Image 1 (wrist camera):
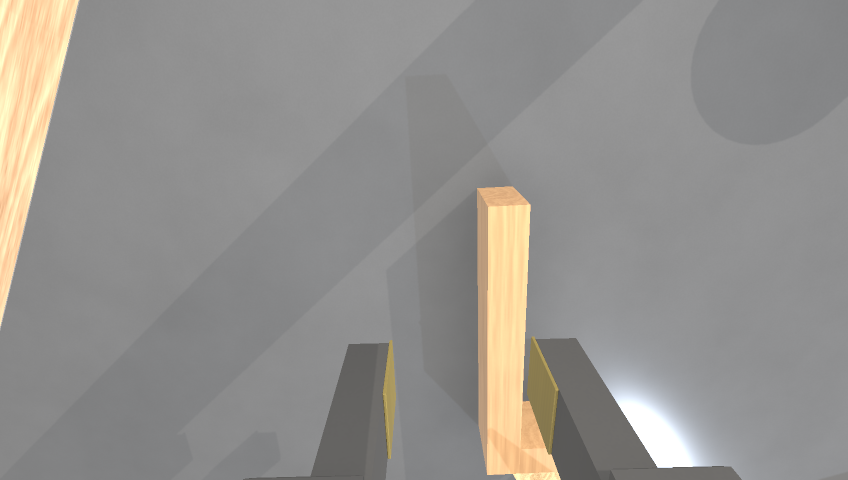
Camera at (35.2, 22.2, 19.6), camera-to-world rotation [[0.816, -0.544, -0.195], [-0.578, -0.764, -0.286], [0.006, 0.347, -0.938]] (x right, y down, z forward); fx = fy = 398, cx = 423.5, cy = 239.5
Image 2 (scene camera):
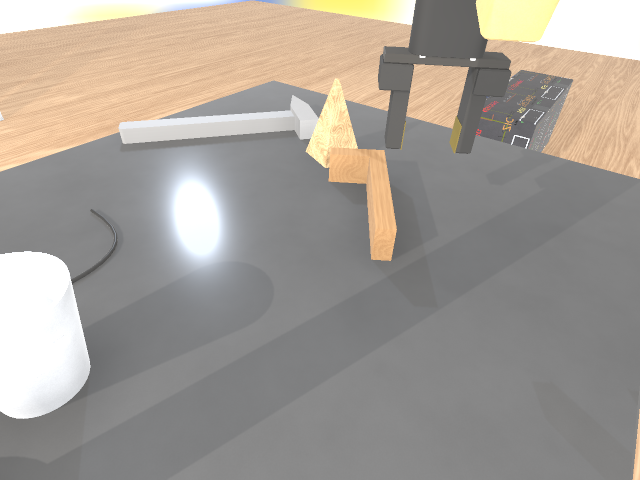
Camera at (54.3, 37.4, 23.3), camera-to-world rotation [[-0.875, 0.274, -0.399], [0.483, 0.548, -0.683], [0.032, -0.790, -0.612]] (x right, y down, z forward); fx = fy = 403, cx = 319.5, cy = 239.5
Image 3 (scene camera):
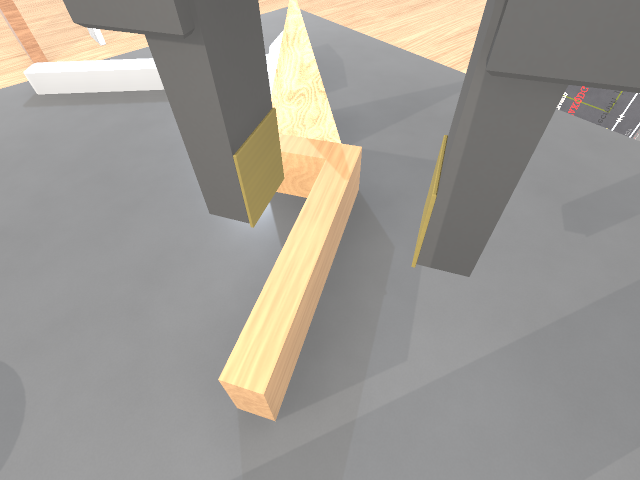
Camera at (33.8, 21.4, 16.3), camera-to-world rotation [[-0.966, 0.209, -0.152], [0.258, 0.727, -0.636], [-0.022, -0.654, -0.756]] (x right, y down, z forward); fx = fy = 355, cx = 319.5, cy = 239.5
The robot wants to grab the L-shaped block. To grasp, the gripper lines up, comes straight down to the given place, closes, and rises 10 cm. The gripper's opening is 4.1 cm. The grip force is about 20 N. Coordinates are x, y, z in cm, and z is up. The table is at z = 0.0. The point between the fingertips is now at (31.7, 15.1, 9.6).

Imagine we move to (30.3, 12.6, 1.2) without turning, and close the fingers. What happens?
A finger hits the L-shaped block on the way in.

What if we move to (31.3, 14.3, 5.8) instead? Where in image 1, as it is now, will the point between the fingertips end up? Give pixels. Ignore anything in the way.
(453, 324)

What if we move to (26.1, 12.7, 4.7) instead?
(378, 392)

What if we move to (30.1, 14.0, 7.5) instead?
(434, 371)

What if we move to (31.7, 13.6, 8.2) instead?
(481, 371)
